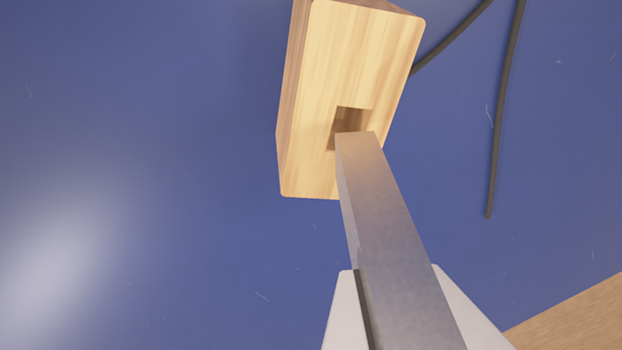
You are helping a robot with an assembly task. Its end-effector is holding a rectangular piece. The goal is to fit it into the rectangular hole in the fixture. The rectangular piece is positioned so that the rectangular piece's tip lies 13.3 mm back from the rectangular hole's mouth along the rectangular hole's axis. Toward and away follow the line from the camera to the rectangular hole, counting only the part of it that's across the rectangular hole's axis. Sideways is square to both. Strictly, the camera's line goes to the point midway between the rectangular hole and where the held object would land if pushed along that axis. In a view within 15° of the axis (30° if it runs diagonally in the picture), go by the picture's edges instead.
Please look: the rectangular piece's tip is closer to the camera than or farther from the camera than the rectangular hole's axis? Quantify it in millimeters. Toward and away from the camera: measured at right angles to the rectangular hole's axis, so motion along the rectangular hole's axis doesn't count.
Farther, 3.1 mm
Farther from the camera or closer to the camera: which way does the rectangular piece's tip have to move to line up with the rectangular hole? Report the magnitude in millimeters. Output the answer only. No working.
Closer, 3.1 mm
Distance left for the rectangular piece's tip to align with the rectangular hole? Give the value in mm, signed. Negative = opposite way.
-2.3
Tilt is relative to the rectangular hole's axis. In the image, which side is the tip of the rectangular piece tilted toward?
Right
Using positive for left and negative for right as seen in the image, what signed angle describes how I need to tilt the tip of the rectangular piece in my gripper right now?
4.2°
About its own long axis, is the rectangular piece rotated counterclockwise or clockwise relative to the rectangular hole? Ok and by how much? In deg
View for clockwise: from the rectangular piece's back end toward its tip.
Counterclockwise, 13.3°
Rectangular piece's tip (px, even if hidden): (353,153)
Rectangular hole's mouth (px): (349,131)
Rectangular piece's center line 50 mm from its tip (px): (378,241)
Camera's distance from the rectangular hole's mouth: 15.0 cm
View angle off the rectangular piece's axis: 34.1°
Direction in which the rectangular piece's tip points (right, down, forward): [-0.05, -0.59, 0.80]
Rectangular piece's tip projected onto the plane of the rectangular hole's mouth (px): (346,138)
